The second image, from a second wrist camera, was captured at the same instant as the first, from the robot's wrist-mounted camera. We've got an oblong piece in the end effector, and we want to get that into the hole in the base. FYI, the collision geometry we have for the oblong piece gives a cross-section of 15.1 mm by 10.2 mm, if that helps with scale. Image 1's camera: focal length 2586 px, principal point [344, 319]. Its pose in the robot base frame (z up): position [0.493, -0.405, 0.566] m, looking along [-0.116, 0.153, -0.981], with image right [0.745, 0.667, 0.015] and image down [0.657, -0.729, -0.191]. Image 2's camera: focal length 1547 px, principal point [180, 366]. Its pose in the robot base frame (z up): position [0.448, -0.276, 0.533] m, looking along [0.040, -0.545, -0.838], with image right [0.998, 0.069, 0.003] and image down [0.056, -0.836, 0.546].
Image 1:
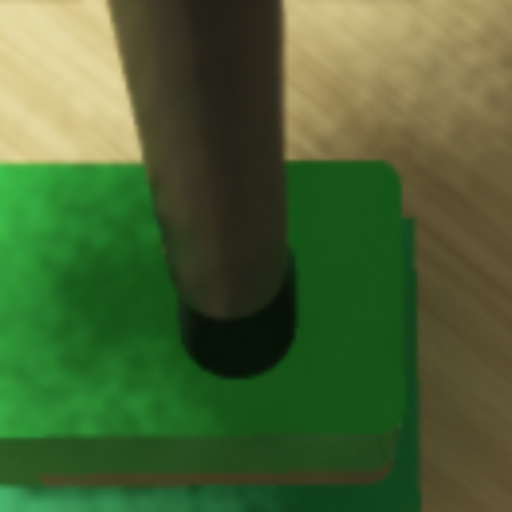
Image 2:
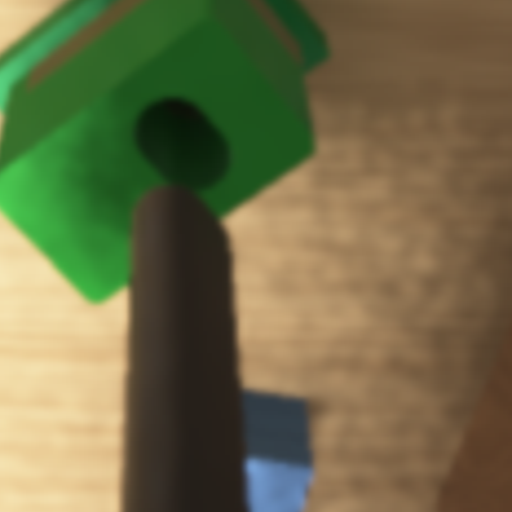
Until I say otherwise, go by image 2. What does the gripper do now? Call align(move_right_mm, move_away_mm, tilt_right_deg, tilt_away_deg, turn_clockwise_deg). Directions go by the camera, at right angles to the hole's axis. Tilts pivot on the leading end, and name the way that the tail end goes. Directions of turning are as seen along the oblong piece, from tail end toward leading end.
align(0.2, -0.1, 0, 0, 0)
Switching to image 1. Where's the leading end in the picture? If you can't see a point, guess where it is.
[227, 232]
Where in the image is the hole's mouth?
[237, 296]
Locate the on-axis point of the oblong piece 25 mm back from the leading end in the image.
[218, 159]
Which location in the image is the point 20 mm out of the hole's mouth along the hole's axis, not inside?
[231, 251]
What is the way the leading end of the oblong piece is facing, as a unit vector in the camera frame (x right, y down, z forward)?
[-0.02, 0.19, 0.98]
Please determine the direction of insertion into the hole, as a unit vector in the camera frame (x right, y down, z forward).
[-0.02, 0.19, 0.98]
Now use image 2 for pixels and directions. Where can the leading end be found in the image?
[182, 232]
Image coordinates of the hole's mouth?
[182, 145]
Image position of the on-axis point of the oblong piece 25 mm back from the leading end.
[183, 331]
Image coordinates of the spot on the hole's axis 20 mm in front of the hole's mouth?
[183, 208]
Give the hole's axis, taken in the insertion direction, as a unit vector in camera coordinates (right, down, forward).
[0.00, -0.55, 0.84]
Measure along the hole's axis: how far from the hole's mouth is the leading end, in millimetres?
27.0 mm
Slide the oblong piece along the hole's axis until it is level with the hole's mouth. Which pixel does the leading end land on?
[181, 145]
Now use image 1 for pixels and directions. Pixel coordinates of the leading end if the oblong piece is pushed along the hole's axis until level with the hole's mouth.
[235, 295]
